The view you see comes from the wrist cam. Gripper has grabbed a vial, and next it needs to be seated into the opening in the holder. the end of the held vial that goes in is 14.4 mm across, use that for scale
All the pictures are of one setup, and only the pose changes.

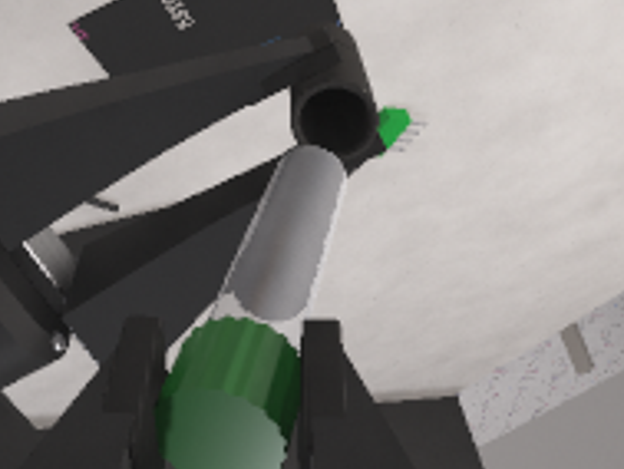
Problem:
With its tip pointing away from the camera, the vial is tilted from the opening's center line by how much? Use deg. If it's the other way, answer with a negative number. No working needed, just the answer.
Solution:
0

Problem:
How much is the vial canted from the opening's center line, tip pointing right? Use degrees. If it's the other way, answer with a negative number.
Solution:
+11

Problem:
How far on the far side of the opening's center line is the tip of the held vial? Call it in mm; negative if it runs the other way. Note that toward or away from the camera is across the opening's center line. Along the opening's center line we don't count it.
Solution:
+1.4

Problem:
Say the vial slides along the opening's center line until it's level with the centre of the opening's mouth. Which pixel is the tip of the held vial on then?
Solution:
(308, 130)

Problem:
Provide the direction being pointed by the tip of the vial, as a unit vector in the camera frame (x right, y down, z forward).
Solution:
[0.21, -0.66, 0.72]

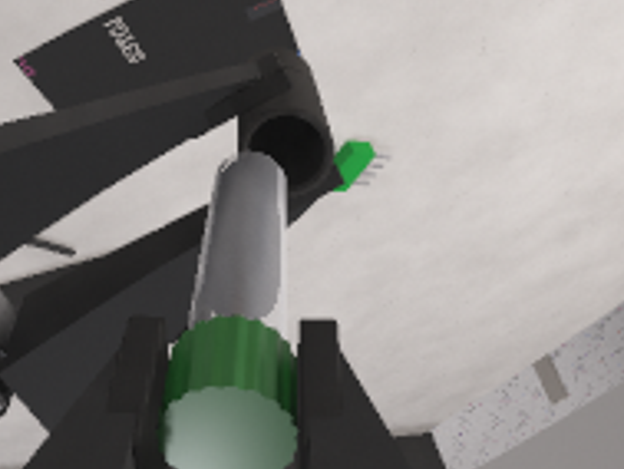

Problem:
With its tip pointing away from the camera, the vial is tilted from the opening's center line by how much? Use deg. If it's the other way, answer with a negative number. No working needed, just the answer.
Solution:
-3

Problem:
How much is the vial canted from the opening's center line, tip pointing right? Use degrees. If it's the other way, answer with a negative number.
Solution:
+3

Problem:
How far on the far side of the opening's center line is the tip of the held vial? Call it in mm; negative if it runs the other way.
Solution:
+3.2

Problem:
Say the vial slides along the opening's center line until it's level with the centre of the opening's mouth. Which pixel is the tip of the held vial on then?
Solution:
(250, 170)

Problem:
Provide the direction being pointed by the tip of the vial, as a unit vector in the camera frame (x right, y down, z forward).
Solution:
[0.02, -0.65, 0.76]

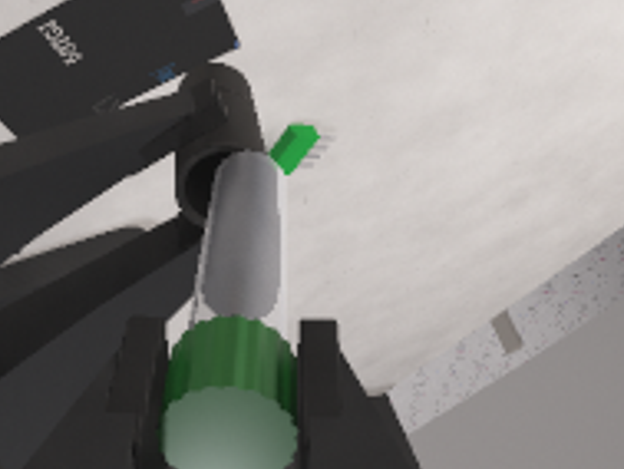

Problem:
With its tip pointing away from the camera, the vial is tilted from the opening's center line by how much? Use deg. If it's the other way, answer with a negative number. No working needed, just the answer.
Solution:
+1

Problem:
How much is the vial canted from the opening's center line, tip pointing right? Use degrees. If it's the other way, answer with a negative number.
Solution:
+7

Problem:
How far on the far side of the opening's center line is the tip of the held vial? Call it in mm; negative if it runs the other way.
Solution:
-1.5

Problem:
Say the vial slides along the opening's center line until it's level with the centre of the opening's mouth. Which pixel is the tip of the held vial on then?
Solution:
(249, 179)

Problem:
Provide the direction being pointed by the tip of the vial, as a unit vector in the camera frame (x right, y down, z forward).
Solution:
[0.02, -0.65, 0.76]

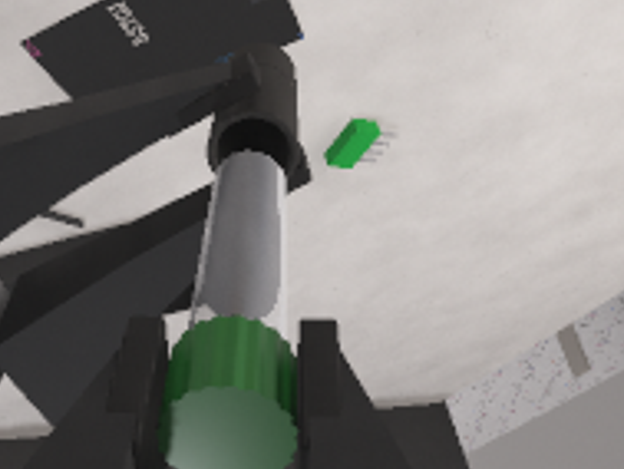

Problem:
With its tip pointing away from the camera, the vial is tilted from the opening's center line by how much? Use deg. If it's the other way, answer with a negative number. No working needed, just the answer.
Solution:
0

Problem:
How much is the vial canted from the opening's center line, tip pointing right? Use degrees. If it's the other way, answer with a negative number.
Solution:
0

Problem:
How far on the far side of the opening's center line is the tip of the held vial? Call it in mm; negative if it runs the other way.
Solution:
0.0

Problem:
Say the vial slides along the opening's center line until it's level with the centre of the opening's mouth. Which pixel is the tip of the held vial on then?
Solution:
(252, 153)

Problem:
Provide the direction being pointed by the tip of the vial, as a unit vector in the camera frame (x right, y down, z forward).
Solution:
[0.02, -0.65, 0.76]
